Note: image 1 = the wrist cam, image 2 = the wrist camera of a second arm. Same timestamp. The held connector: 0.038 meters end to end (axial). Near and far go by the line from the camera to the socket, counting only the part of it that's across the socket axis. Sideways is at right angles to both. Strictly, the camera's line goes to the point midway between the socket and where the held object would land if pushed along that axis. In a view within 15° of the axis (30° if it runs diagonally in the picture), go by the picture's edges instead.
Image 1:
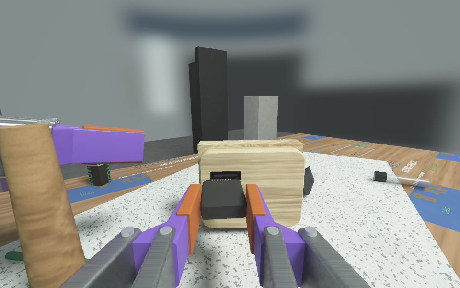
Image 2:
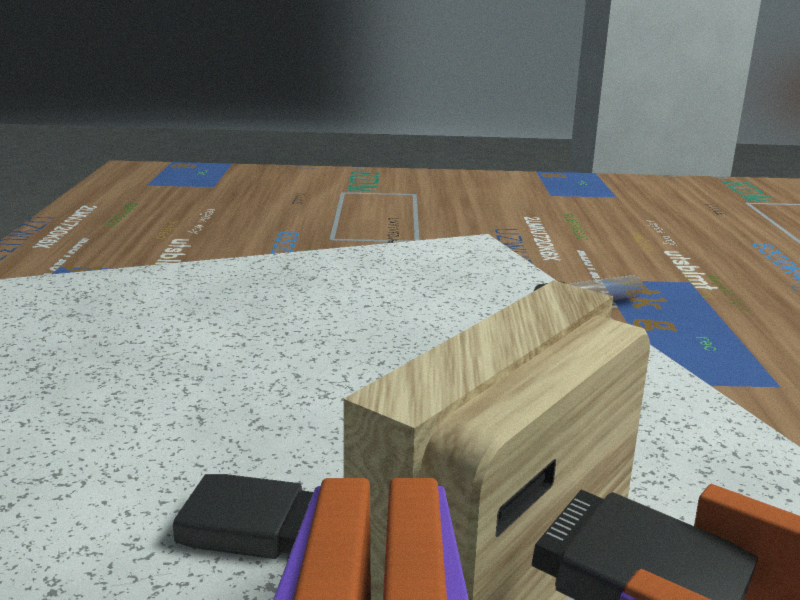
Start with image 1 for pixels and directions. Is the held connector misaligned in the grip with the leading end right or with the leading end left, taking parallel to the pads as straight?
Left
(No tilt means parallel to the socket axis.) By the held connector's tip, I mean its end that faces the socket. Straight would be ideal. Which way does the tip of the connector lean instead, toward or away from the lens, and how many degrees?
Toward the lens, 4°
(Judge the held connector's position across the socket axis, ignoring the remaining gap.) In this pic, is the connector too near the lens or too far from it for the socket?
Too far
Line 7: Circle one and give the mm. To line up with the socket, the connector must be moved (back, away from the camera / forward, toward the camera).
Forward, toward the camera, 2 mm
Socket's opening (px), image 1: x=225, y=175
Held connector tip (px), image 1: x=221, y=182
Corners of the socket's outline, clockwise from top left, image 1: x=210, y=172, x=240, y=171, x=240, y=179, x=210, y=179
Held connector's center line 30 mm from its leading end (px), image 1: x=223, y=204
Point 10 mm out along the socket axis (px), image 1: x=225, y=180
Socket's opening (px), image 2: x=527, y=496
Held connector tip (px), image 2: x=556, y=525
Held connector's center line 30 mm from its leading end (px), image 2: x=697, y=589
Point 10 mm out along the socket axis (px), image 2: x=568, y=513
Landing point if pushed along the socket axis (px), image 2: x=519, y=508
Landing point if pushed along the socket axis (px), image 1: x=221, y=177
